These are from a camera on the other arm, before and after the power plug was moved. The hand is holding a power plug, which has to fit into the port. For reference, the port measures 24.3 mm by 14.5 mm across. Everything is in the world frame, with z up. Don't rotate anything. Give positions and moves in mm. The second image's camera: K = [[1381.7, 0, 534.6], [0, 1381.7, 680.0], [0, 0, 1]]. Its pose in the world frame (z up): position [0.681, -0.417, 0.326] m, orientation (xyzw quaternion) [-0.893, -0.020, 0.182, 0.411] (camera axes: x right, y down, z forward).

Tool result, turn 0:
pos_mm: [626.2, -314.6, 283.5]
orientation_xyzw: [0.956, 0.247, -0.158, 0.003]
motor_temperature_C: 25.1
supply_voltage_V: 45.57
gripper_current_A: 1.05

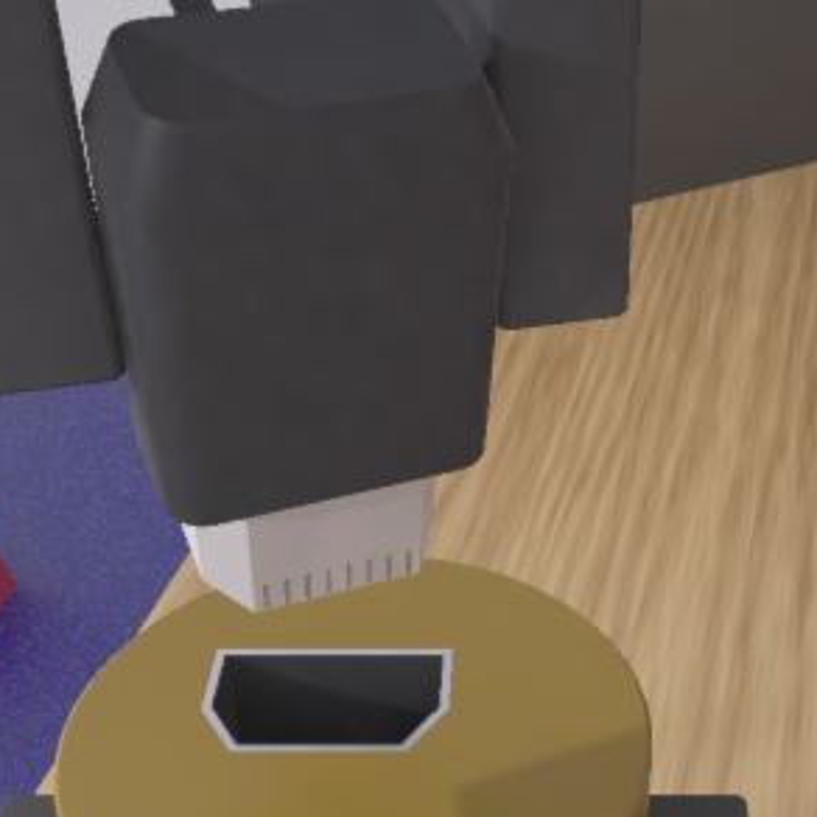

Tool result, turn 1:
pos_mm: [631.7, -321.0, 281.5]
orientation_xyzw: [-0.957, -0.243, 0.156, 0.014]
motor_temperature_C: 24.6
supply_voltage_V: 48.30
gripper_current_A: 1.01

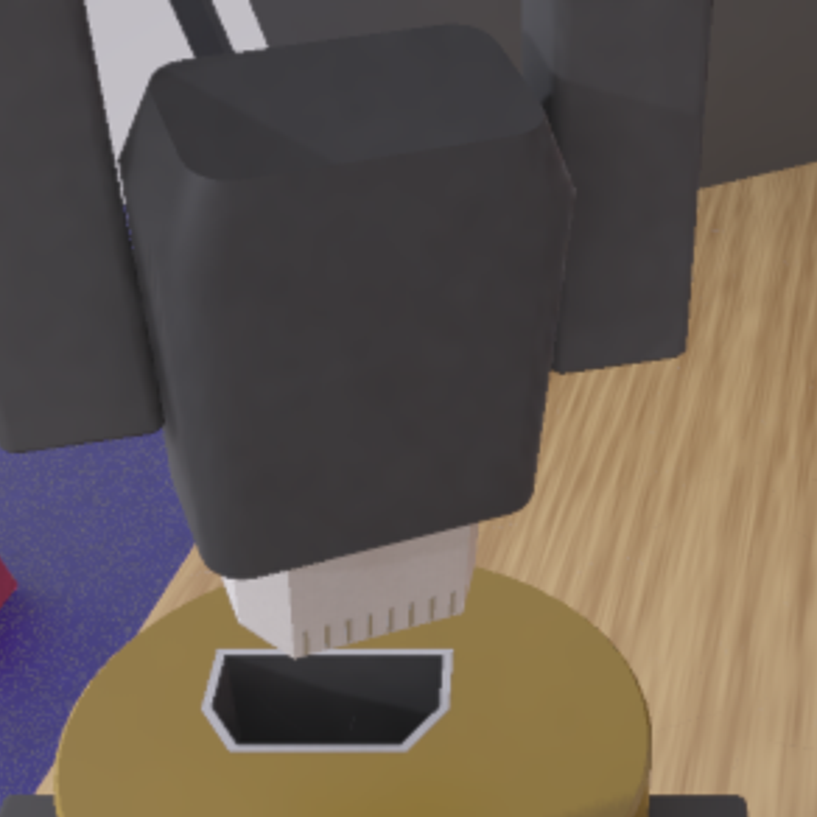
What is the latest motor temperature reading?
24.6 C
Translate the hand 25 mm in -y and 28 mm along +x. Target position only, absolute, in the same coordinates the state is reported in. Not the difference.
[659.7, -346.0, 281.5]
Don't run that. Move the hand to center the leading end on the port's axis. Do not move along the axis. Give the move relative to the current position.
[-4.8, 1.2, 1.5]
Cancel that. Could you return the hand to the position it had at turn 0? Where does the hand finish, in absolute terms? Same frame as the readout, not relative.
[626.2, -314.6, 283.5]
